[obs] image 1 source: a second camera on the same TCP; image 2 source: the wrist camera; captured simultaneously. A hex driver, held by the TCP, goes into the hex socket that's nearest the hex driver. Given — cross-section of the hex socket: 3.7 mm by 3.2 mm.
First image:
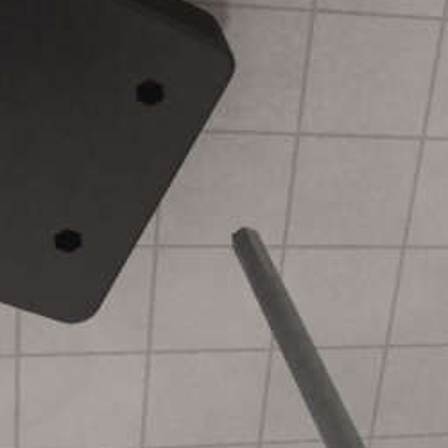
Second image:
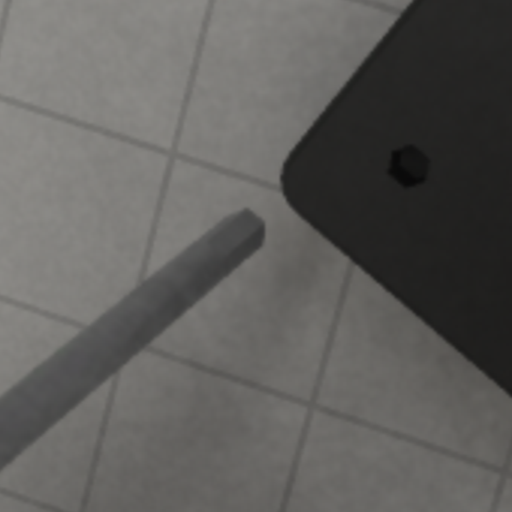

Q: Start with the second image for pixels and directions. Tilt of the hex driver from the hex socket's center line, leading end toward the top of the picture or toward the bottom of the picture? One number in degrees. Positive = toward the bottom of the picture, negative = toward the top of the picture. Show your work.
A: Leading end at (246, 229)
30 mm back along its center line: (101, 348)
If it were straight, that would be at (113, 332)
The difference has a component of 17.9 px toward the bottom of the picture
At about 15.22 px/mm, that's 17.9 / 15.22 = 1.2 mm
Its back end leans asin(1.2 / 30) = 2° that way, so its leading end points toward the top of the picture
Final answer: -2
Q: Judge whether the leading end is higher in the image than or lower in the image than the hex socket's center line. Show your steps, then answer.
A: Leading end at (246, 229), hex socket at (408, 166)
Gap along the axis ≈ 33.4 mm
Pushed straight in, it lands at (358, 142)
Its miss has a component of 20.5 px toward the top of the picture
Scale that way ≈ 11.79 px/mm
Offset = 20.5 / 11.79 = 1.7 mm
Final answer: Higher
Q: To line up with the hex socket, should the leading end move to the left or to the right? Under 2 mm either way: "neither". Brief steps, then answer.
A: Leading end at (246, 229), hex socket at (408, 166)
Gap along the axis ≈ 33.4 mm
Pushed straight in, it lands at (358, 142)
Its miss has a component of 50.8 px to the left
Scale that way ≈ 11.74 px/mm
Offset = 50.8 / 11.74 = 4.3 mm
Final answer: Right
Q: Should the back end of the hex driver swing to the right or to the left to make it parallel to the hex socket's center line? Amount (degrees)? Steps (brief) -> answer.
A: Leading end at (246, 229)
30 mm back along its center line: (101, 348)
If it were straight, that would be at (113, 332)
The difference has a component of 11.6 px to the left
At about 15.0 px/mm, that's 11.6 / 15.0 = 0.8 mm
Its back end leans asin(0.8 / 30) = 2° that way, so its leading end points to the right
Final answer: Right, 2 degrees
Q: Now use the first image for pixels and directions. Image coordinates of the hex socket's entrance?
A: (150, 93)
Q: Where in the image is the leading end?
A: (244, 238)
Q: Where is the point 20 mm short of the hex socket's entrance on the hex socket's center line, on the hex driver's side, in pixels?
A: (180, 173)
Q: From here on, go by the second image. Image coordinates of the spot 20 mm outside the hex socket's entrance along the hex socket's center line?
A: (349, 218)
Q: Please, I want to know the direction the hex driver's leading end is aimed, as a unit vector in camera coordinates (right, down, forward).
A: [0.35, -0.30, 0.89]
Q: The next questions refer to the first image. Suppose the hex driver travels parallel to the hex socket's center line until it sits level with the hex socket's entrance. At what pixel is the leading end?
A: (187, 99)
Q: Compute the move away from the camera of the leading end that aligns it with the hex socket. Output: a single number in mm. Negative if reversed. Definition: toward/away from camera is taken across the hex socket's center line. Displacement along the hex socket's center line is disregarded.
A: -2.4
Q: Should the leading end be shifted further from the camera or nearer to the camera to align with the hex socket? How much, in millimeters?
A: Nearer, 2.4 mm
